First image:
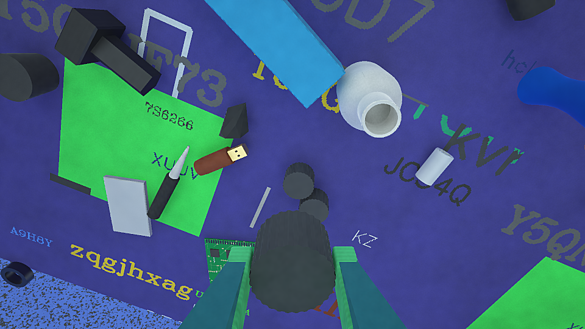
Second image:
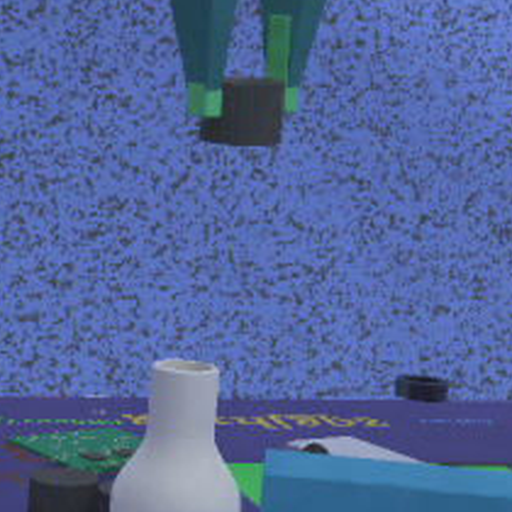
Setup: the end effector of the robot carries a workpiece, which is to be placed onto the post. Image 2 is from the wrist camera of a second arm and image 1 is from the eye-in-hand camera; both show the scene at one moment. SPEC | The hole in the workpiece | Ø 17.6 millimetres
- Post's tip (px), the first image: [381, 119]
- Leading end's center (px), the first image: [292, 241]
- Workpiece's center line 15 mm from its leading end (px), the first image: [292, 278]
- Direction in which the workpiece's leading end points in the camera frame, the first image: [0.00, -0.37, 0.93]
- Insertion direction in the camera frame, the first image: [0.09, -0.43, 0.90]
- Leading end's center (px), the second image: [240, 140]
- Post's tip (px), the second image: [185, 366]
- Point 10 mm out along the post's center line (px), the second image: [188, 325]
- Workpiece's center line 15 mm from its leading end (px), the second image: [243, 83]
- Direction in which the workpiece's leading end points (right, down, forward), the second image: [-0.03, 0.96, 0.26]
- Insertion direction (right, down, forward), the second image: [-0.07, 0.99, 0.16]
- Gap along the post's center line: 55 mm
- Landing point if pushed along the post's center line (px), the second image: [224, 344]
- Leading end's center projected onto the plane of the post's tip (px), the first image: [303, 163]
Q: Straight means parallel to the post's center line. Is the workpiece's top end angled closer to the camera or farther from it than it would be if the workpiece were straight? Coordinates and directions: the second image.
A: It's angled closer to the camera.
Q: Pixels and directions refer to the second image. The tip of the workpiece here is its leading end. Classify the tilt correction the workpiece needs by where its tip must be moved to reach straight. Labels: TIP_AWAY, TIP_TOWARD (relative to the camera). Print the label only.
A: TIP_TOWARD
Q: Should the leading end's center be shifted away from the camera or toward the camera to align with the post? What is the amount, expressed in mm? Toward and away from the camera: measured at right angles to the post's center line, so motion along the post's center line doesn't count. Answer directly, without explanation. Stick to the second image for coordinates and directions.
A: Toward, 38 mm
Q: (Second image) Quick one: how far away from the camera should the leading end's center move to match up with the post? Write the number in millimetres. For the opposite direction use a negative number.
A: -38
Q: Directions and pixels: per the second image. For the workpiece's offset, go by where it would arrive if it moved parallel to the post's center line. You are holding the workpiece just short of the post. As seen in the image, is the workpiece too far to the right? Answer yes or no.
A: Yes
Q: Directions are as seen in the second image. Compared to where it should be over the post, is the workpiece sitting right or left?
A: right
